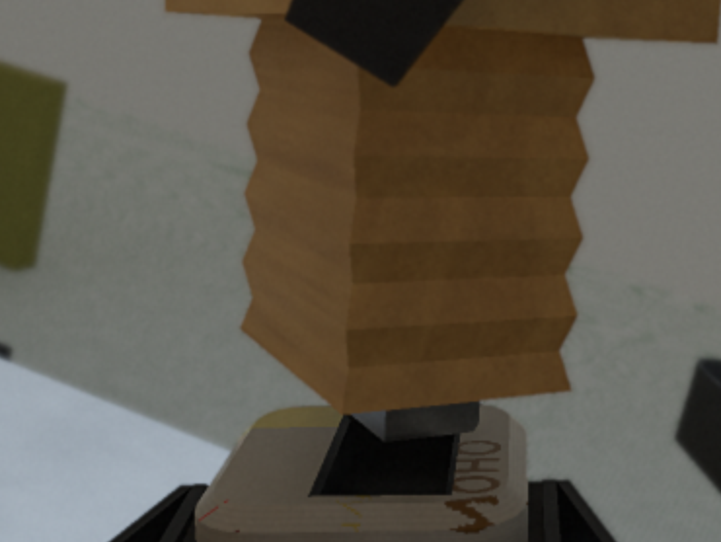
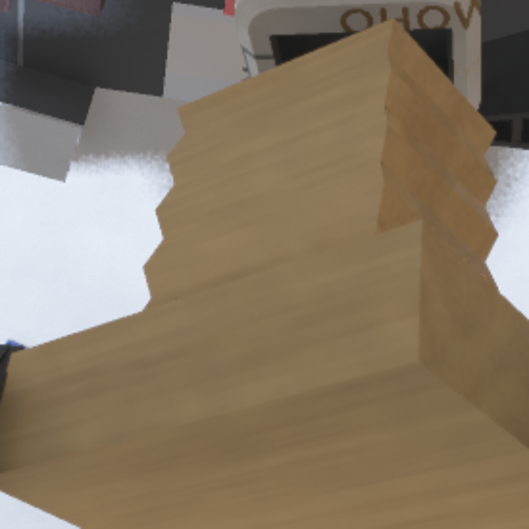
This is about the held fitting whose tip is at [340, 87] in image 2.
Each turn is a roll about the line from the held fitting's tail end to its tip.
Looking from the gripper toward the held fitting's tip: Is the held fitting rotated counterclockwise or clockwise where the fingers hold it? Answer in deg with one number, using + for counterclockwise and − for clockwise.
29
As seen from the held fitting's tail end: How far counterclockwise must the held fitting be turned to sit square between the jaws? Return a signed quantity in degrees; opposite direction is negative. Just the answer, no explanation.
-29
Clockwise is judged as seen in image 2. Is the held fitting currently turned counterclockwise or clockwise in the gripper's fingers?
counterclockwise
